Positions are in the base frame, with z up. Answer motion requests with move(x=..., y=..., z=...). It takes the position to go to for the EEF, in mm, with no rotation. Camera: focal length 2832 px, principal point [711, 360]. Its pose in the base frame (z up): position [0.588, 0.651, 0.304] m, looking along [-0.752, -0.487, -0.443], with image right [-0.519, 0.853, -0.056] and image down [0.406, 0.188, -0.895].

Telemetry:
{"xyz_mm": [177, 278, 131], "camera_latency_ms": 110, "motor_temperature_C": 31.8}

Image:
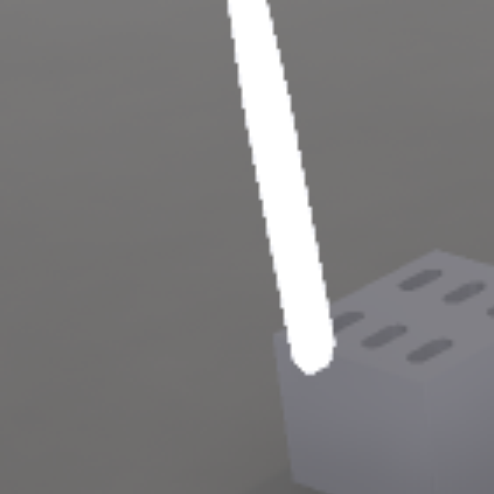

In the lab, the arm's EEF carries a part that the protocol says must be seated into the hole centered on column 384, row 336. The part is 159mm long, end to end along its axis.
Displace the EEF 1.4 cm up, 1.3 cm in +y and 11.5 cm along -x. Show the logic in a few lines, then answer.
Now at [177, 278, 131]
Move by [-115, 13, 14]
x: 177 - 115 = 62
y: 278 + 13 = 291
z: 131 + 14 = 145
Final answer: move(x=62, y=291, z=145)
